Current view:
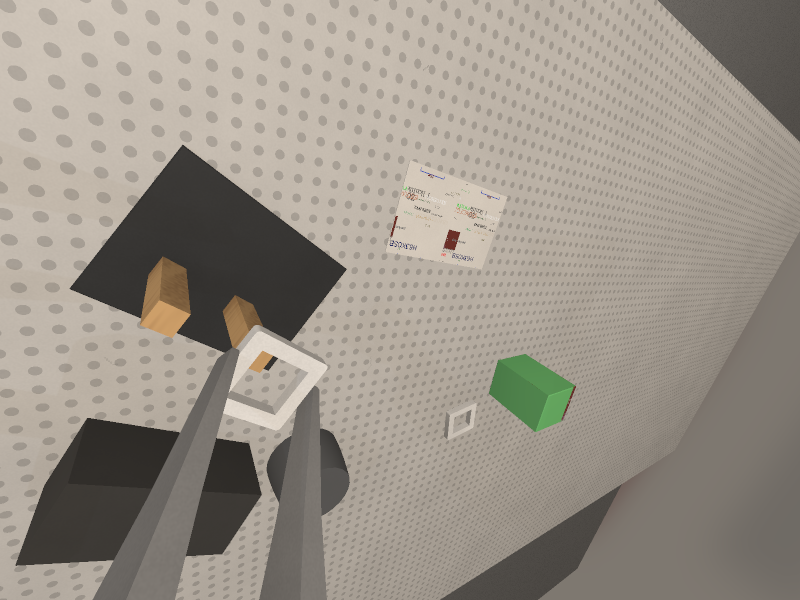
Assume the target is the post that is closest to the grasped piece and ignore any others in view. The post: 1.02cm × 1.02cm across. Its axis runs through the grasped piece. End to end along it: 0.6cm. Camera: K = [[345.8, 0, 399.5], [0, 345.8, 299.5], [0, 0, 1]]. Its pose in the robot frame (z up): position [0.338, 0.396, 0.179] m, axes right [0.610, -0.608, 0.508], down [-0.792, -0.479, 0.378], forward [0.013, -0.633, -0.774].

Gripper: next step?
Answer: It's lined up and straight, so guide it straight on.
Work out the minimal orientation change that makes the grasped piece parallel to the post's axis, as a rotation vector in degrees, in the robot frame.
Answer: [2, 0, 0]
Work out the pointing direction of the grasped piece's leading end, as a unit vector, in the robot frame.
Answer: [0.00, -0.04, -1.00]
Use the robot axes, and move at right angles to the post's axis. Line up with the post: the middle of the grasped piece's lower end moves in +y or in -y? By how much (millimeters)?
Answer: +y, 0.4 mm
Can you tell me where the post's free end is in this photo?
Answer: (256, 358)
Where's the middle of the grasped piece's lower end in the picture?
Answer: (266, 375)
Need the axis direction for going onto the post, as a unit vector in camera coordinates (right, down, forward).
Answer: [-0.51, -0.38, 0.77]
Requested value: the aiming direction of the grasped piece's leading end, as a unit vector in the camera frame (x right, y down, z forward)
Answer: [-0.49, -0.36, 0.80]
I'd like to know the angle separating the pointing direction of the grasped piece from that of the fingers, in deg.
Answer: 32.5 deg
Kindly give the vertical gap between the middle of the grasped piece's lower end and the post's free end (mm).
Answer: 13.8 mm
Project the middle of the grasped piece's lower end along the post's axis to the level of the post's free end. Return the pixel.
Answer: (258, 356)
